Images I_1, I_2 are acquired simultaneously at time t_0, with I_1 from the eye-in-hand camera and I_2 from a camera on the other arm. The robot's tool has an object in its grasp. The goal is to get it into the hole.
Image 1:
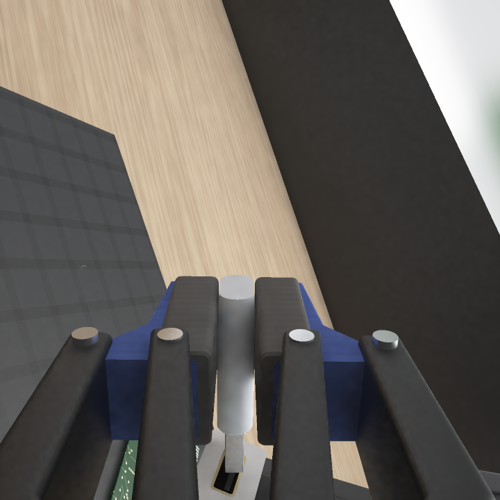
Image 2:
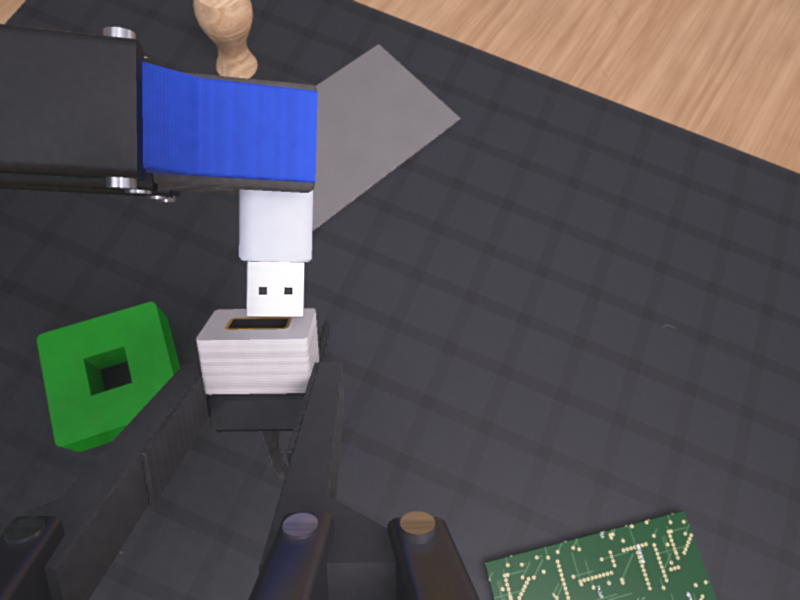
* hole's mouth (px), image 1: x=229, y=471
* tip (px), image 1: x=234, y=456
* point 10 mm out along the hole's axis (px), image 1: x=240, y=443
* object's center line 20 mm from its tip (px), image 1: x=235, y=388
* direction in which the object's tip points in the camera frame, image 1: [-0.02, 0.94, 0.34]
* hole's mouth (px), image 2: x=258, y=323
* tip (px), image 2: x=274, y=315
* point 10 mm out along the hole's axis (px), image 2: x=254, y=280
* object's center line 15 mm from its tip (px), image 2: x=275, y=246
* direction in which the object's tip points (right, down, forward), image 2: [-0.04, 0.99, 0.11]
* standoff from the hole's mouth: 2 mm
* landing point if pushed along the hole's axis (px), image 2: x=275, y=322
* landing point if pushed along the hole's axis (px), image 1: x=232, y=460

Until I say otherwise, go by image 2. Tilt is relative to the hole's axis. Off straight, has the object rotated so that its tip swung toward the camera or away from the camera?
Toward the camera

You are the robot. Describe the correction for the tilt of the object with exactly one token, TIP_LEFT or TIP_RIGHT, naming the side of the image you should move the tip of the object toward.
TIP_RIGHT

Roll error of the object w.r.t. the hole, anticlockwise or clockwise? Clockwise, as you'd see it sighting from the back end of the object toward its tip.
anticlockwise

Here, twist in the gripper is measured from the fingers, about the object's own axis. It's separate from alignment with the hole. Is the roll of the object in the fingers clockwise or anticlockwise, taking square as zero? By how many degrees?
0 degrees

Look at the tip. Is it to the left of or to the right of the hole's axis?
right

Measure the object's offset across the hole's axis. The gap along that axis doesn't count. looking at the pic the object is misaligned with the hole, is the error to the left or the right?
to the right
